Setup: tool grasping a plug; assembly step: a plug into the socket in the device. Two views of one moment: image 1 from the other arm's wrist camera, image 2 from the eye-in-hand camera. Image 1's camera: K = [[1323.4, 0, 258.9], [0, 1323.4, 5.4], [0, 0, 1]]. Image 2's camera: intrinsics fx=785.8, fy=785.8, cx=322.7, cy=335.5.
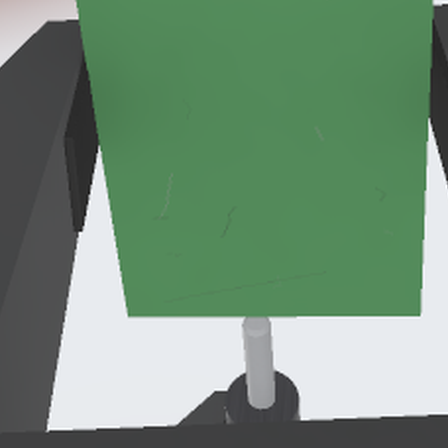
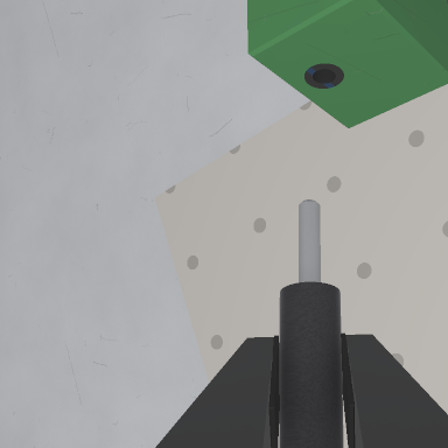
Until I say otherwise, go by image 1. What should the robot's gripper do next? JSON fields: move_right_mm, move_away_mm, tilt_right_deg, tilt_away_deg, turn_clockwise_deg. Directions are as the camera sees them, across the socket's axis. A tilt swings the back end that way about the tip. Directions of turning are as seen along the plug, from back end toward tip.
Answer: {"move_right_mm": 1.5, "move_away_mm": -3.4, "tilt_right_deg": 0, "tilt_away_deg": -1, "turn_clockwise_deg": 0}
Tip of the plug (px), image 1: [256, 322]
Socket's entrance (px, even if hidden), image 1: [258, 197]
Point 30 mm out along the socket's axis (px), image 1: [269, 352]
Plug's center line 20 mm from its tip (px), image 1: [262, 407]
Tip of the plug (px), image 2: [309, 203]
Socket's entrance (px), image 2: [324, 76]
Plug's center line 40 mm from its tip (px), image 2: [311, 412]
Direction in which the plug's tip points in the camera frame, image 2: [-0.01, -0.95, 0.31]
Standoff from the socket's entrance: 28 mm
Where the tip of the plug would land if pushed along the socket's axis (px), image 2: [305, 78]
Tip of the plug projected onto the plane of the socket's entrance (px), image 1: [245, 178]
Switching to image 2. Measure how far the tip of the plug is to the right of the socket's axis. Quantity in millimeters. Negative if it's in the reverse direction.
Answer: -4
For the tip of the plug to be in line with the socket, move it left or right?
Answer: Right
